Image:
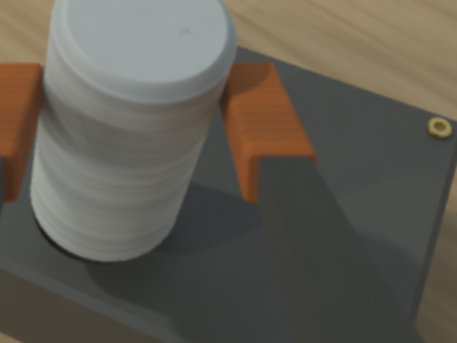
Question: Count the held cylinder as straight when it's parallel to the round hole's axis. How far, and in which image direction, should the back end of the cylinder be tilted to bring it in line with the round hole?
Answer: 8° to the left
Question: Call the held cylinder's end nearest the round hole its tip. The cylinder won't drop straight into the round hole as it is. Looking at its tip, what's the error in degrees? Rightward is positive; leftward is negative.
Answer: -8°
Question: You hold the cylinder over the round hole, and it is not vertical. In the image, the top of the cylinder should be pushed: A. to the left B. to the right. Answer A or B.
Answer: A
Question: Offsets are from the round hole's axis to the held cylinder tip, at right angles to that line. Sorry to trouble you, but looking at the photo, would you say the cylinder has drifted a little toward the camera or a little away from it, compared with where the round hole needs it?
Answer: toward
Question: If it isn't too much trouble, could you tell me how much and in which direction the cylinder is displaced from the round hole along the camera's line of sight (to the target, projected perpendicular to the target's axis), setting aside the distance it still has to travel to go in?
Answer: 4.6 mm toward the camera
